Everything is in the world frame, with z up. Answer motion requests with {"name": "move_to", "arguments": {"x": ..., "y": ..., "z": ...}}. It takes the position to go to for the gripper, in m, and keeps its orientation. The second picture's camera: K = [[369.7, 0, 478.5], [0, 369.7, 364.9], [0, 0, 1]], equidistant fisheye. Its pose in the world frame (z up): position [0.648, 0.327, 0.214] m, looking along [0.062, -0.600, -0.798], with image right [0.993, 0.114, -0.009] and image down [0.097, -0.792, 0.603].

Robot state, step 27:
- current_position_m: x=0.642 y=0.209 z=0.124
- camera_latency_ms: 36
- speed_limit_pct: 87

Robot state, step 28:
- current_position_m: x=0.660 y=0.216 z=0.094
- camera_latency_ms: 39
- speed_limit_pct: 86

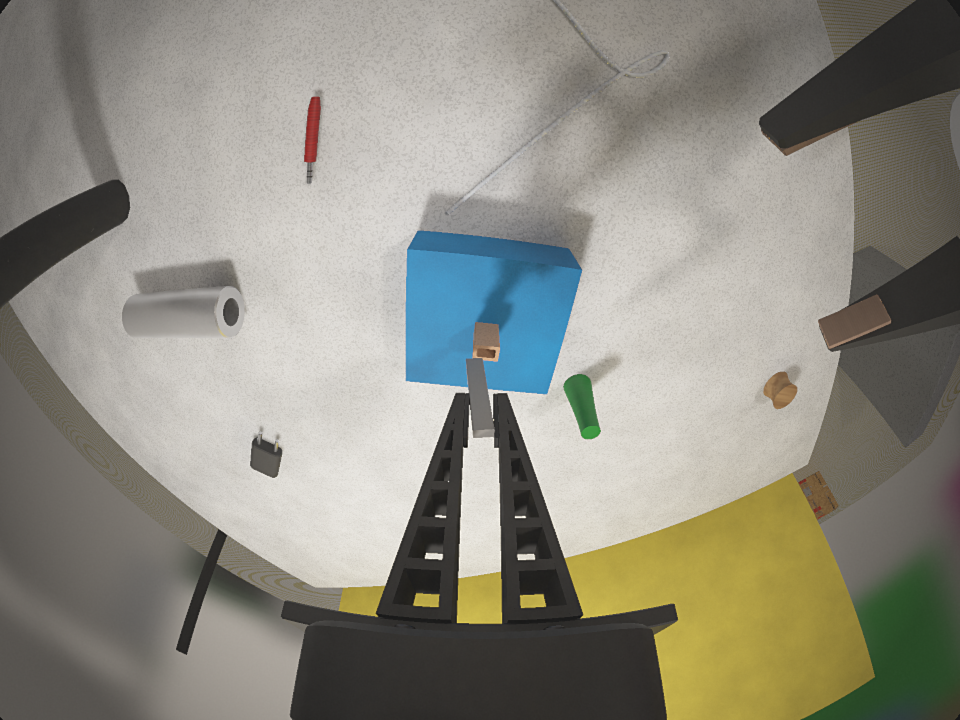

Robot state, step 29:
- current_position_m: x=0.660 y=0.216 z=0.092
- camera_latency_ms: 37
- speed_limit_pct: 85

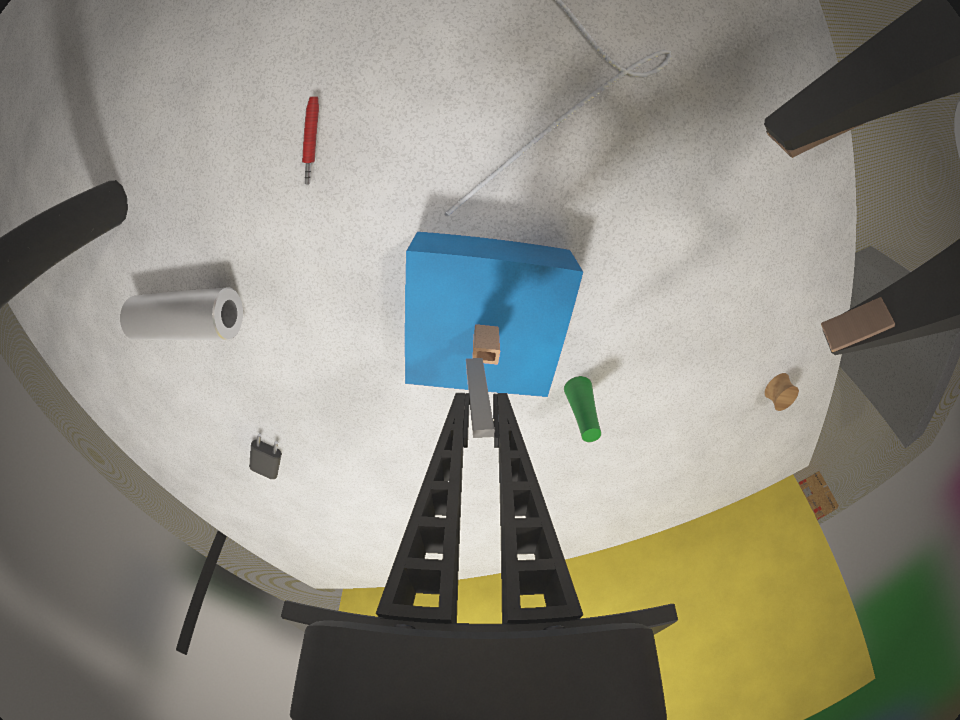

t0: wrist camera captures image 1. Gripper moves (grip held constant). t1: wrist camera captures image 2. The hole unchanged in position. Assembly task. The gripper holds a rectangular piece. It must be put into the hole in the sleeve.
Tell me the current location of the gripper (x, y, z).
x=0.660 y=0.216 z=0.092
